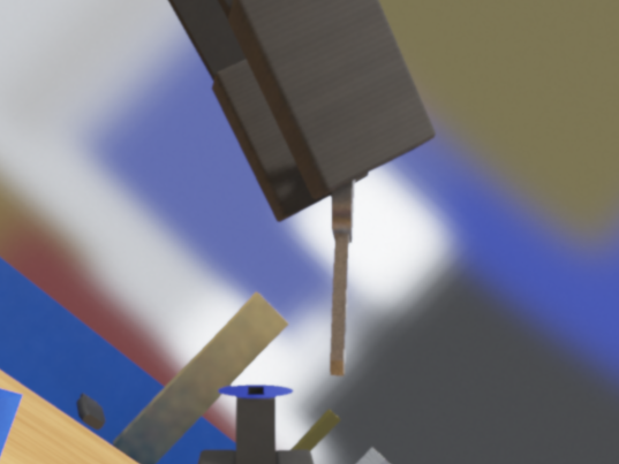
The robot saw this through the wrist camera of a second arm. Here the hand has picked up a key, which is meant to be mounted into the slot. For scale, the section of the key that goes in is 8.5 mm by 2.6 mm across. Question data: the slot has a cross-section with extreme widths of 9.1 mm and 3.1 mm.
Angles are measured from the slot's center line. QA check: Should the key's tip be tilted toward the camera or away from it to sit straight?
The tip should be tilted 4.4° away from the camera.
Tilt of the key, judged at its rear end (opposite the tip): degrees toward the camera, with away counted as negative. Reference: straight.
-4.4°
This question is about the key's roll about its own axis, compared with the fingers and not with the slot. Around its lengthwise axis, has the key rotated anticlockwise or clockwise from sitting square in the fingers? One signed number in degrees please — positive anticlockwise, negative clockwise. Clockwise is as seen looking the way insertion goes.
-22.6
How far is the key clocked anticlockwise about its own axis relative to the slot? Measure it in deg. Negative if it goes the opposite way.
-11.9
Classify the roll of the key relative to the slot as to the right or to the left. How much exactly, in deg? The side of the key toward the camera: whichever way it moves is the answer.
Left, 11.9°
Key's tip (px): [337, 375]
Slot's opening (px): [255, 390]
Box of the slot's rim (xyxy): [247, 386, 264, 395]
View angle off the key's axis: 85.9°
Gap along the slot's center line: 3.0 mm
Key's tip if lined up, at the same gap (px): [255, 375]
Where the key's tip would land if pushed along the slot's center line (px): [337, 390]
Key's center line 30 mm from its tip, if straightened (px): [338, 216]
